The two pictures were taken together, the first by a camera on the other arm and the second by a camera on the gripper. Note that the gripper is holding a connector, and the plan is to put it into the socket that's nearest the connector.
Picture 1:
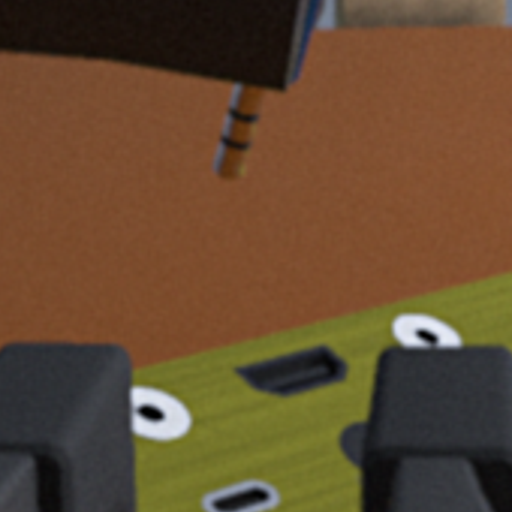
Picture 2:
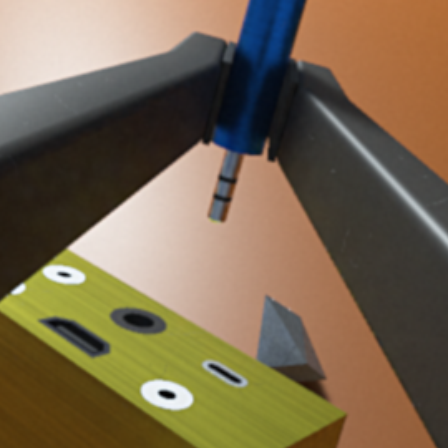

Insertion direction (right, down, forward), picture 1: [-0.28, 0.82, 0.50]
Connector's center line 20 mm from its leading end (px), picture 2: [245, 114]
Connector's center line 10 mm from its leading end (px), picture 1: [248, 96]
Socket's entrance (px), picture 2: [167, 394]
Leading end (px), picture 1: [226, 174]
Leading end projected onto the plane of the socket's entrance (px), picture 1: [150, 413]
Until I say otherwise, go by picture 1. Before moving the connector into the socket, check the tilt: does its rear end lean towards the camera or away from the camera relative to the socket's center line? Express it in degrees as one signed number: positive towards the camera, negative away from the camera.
0
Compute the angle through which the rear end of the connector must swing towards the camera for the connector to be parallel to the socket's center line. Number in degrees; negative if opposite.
0
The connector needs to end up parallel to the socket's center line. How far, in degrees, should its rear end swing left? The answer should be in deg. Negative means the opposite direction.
-2
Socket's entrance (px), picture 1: [150, 413]
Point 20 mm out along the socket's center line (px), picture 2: [195, 293]
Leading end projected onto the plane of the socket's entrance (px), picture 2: [167, 394]
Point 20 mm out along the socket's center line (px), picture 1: [194, 277]
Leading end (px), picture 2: [215, 220]
